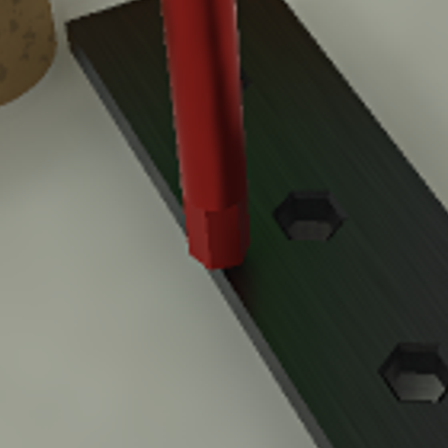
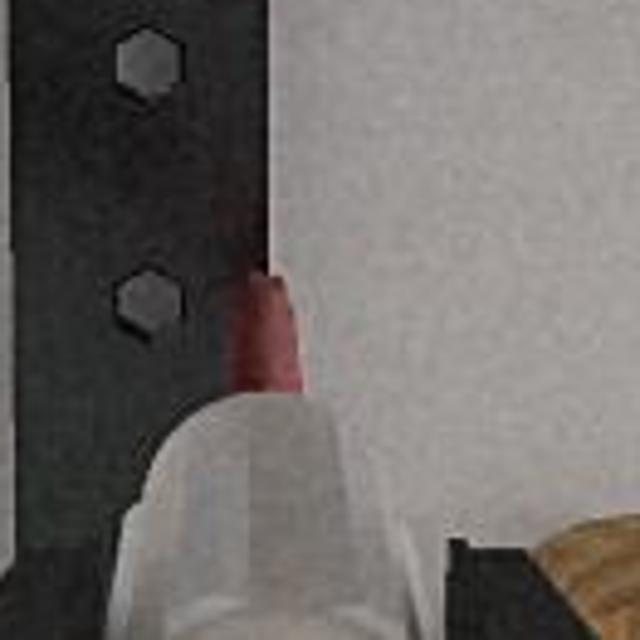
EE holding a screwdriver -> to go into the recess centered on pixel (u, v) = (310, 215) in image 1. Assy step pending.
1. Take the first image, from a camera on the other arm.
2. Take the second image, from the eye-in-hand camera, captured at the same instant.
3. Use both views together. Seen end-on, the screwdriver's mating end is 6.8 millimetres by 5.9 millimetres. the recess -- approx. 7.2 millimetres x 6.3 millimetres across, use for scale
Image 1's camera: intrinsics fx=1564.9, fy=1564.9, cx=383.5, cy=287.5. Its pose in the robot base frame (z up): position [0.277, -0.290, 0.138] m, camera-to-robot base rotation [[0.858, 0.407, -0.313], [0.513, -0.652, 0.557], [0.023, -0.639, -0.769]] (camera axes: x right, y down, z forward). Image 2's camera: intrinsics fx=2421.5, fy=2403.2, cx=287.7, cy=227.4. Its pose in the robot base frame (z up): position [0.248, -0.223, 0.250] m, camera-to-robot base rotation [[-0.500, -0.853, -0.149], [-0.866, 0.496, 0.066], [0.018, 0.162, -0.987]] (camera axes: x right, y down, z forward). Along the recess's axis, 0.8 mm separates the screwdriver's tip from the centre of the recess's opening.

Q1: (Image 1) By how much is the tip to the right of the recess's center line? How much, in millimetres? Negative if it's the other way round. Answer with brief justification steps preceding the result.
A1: Tip at [220, 250], recess at [310, 215]
Gap along the axis ≈ 0.8 mm
Pushed straight in, it lands at [220, 254]
Its miss has a component of 91.3 px left
Scale that way ≈ 9.09 px/mm
Offset = 91.3 / 9.09 = 10.0 mm
So: -10.0
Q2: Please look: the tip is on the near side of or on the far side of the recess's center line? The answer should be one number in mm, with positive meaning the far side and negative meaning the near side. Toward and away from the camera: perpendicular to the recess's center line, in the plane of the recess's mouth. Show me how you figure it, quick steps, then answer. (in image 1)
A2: Tip at [220, 250], recess at [310, 215]
Gap along the axis ≈ 0.8 mm
Pushed straight in, it lands at [220, 254]
Its miss has a component of 35.2 px to the near side
Scale that way ≈ 6.77 px/mm
Offset = 35.2 / 6.77 = 5.2 mm
So: -5.2
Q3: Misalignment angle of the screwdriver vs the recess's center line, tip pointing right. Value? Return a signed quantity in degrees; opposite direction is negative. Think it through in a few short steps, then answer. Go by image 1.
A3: Tip at [220, 250]
30 mm back along its center line: [201, 40]
If it were straight, that would be at [201, 40]
The difference has a component of 0.0 px right
At about 10.7 px/mm, that's 0.0 / 10.7 = 0.0 mm
Its rear end leans asin(0.0 / 30) = 0° that way
So: 0
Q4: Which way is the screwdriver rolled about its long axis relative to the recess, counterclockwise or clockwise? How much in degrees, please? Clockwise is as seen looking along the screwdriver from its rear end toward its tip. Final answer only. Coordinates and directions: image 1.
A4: 18° counterclockwise
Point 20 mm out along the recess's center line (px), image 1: [307, 82]
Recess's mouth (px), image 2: [149, 305]
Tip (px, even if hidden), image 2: [260, 300]
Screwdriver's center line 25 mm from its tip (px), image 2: [261, 352]
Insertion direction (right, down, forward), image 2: [-0.02, -0.16, 0.99]
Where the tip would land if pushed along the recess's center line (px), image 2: [260, 298]
